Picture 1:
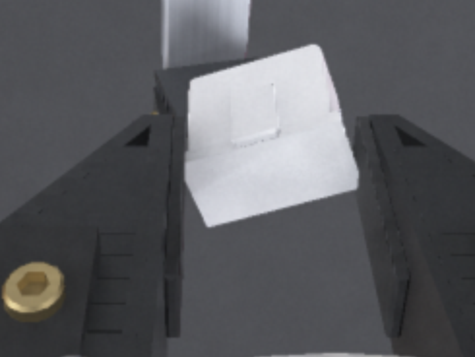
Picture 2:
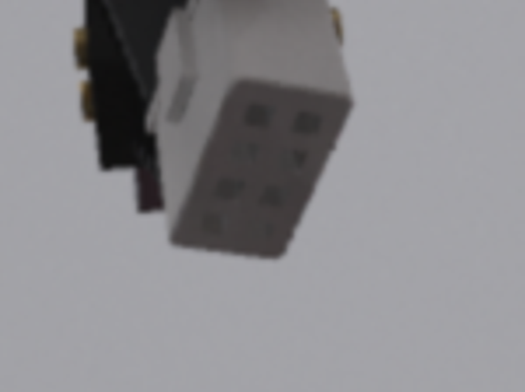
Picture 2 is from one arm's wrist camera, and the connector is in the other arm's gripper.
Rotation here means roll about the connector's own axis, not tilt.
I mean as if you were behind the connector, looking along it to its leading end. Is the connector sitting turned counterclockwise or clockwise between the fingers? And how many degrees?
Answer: 19 degrees counterclockwise
